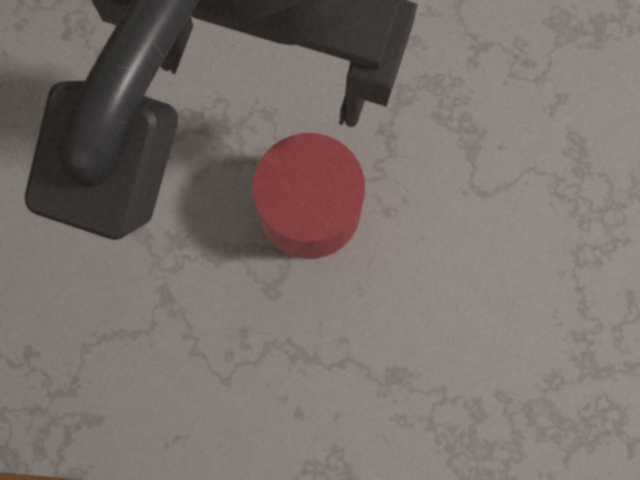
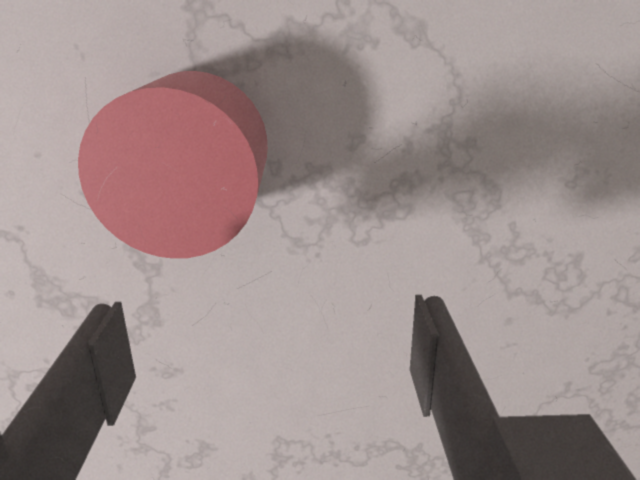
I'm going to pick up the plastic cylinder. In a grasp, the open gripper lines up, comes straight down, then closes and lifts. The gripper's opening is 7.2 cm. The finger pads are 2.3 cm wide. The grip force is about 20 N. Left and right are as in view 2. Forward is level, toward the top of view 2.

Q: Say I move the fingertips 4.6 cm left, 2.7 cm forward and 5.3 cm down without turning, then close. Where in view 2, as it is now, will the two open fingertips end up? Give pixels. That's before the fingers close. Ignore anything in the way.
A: (24, 176) and (246, 172)

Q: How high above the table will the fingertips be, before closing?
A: 2.1 cm

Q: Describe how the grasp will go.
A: A finger hits the plastic cylinder on the way in.

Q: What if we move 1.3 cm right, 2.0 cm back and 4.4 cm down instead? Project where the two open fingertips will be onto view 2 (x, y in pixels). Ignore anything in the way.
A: (215, 312) and (420, 307)
